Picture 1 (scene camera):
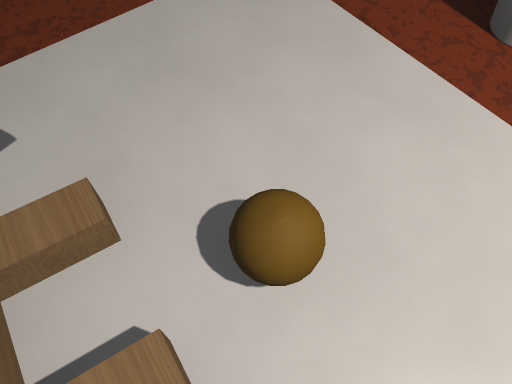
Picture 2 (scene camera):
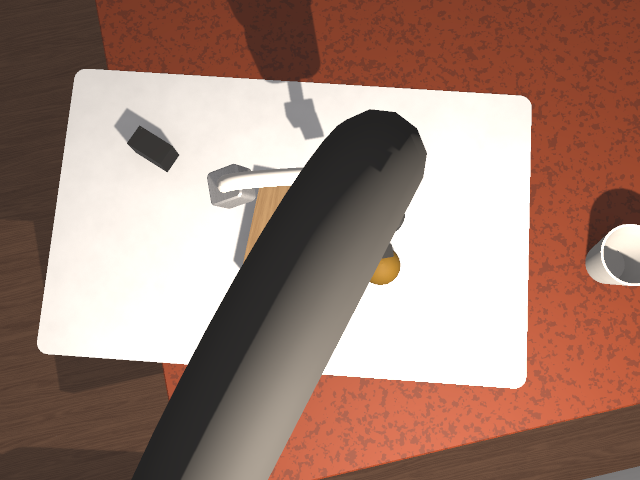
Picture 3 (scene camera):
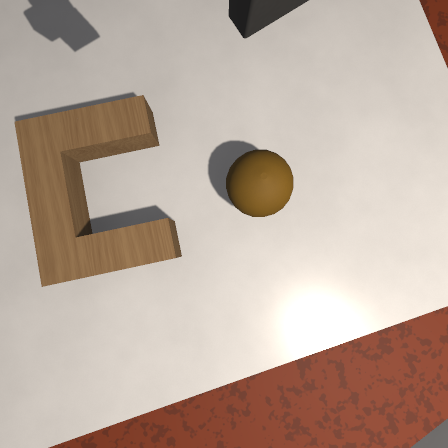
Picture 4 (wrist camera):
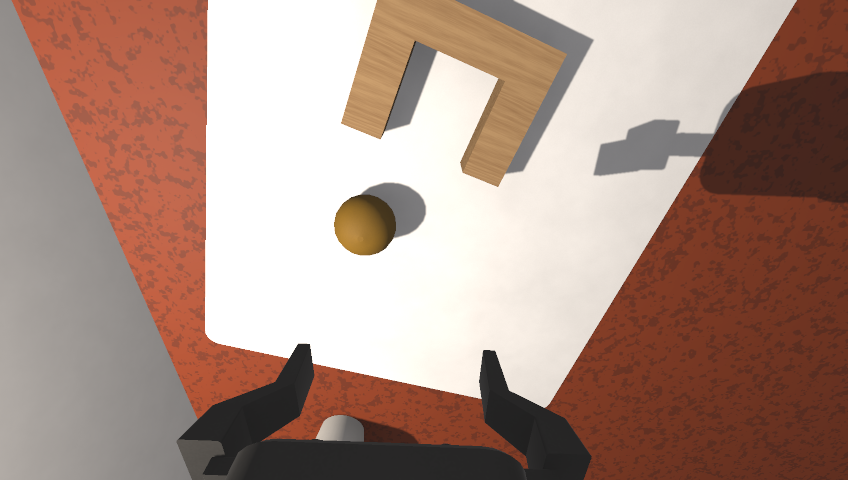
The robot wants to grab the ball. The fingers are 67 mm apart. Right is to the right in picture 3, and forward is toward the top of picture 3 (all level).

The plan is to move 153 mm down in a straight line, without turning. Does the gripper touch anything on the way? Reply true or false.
true
